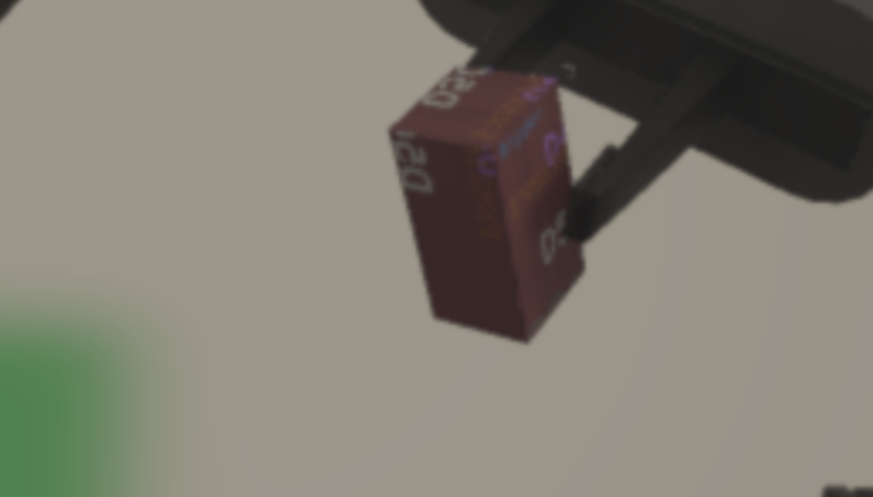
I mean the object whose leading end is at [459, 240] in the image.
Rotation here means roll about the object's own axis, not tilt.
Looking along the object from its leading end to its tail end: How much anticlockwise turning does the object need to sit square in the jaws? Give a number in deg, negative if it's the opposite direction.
-19
